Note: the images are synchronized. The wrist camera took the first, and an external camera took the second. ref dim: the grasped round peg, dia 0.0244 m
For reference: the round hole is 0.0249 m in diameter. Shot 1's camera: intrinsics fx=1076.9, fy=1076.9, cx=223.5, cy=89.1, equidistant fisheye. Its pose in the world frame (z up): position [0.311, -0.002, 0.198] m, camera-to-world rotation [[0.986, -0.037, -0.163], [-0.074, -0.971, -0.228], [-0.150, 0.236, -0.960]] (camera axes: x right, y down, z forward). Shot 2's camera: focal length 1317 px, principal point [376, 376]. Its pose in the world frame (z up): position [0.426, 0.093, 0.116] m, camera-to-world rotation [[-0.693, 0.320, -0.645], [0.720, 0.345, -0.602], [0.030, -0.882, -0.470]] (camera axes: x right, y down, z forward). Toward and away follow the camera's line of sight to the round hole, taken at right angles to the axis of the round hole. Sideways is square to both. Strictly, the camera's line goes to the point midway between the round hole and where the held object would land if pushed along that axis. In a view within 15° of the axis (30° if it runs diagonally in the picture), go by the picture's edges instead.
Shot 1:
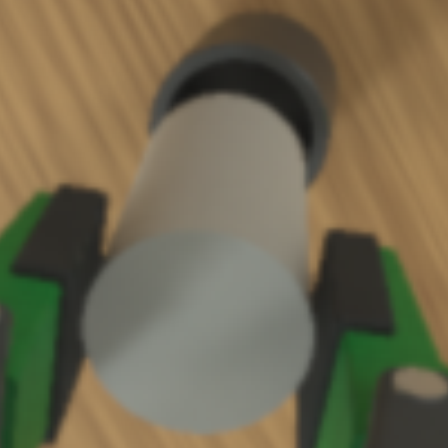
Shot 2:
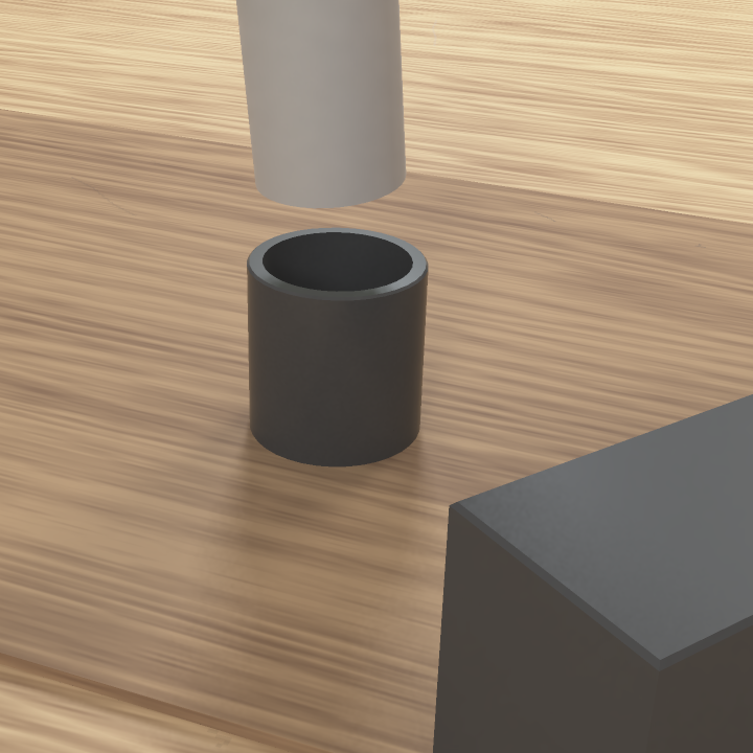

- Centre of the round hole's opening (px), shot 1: [237, 133]
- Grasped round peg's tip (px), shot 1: [224, 172]
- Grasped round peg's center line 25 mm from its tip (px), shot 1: [214, 234]
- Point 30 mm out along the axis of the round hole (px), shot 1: [207, 193]
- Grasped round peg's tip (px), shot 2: [330, 177]
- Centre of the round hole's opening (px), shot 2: [337, 260]
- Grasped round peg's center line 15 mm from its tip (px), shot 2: [324, 87]
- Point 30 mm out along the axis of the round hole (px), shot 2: [340, 81]
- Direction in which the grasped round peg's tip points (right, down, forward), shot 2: [0.05, 0.85, 0.52]
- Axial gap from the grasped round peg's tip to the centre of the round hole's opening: 13.7 mm
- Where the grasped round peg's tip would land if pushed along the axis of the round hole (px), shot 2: [329, 255]
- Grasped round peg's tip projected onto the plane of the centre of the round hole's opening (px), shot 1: [236, 146]
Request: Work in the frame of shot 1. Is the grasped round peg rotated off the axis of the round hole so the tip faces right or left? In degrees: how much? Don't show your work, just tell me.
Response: 5 deg left
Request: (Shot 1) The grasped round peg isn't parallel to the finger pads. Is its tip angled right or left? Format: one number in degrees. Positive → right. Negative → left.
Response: 0
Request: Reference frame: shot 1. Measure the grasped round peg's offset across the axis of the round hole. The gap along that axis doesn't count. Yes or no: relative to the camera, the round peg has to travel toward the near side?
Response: Yes
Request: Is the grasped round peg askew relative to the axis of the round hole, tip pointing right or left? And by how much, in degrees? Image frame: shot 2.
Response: 5 deg right
